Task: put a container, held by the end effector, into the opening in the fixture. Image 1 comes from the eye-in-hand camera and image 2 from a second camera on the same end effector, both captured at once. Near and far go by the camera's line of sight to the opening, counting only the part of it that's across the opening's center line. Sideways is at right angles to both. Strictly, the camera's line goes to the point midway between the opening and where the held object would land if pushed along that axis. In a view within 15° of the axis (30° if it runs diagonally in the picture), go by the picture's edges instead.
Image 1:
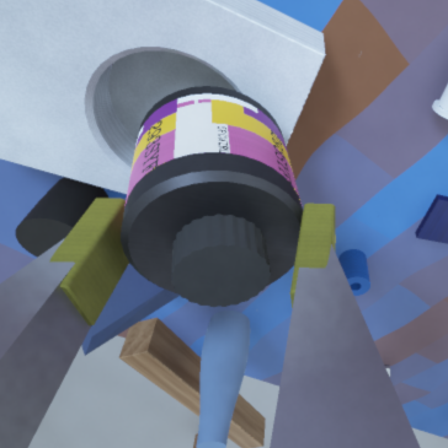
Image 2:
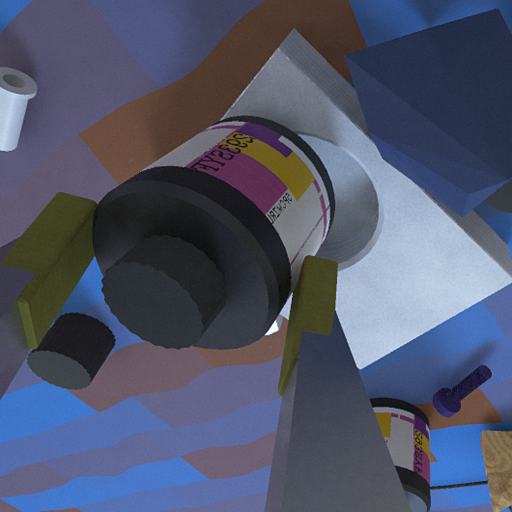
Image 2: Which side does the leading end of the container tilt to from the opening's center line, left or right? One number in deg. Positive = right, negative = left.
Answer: +10
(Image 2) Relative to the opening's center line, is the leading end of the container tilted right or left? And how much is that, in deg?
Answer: 10 degrees right
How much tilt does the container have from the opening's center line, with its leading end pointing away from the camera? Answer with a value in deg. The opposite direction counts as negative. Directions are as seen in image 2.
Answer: +1
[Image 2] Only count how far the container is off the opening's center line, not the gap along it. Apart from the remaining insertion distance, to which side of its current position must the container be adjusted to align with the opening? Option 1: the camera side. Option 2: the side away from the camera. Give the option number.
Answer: 2
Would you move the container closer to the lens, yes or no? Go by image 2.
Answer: No
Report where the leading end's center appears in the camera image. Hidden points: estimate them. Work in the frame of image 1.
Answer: [215, 150]
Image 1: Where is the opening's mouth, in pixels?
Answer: [176, 131]
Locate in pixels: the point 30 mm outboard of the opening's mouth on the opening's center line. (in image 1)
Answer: [156, 177]
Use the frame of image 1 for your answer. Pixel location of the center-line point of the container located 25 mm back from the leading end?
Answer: [217, 190]
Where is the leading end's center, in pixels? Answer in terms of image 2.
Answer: [263, 191]
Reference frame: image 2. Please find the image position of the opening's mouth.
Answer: [300, 211]
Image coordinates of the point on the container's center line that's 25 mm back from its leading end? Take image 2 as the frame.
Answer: [230, 226]
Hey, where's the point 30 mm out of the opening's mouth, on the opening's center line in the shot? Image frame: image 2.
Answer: [282, 263]
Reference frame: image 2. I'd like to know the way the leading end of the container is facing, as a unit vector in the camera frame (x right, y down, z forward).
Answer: [0.25, -0.57, 0.78]
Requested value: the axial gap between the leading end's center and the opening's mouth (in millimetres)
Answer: 4.3
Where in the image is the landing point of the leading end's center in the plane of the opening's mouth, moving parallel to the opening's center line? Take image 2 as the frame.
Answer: [266, 184]
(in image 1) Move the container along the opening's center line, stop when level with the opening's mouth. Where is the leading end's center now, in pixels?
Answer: [217, 144]
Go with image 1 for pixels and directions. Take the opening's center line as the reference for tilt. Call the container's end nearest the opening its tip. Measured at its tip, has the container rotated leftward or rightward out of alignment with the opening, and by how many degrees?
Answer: Leftward, 9°
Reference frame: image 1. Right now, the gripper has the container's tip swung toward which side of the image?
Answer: Left
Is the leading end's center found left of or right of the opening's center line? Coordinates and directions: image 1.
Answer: right
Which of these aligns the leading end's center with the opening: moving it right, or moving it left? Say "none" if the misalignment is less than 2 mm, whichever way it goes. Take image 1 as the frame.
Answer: left
